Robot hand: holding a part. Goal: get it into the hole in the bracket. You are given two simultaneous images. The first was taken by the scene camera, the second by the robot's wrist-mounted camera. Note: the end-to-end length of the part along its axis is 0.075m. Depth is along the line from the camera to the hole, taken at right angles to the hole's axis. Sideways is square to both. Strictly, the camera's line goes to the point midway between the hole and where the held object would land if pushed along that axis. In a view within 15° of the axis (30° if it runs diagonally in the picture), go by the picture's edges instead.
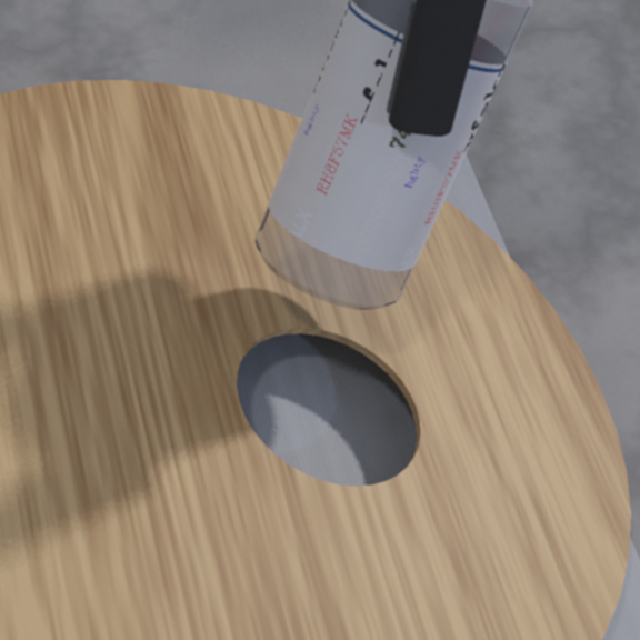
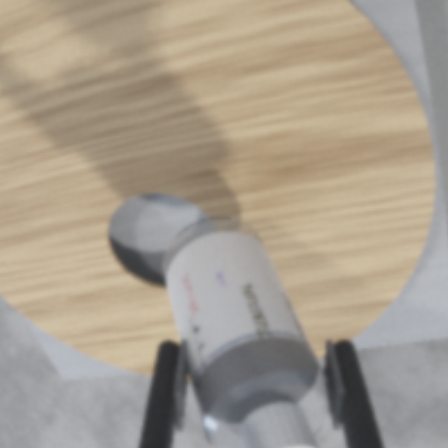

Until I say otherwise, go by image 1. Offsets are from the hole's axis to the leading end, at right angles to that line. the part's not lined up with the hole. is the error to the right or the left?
to the left
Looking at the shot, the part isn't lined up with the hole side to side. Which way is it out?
Left
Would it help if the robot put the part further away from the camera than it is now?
No
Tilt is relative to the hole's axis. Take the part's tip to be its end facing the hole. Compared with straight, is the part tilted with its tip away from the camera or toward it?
It's tilted with its tip toward the camera.
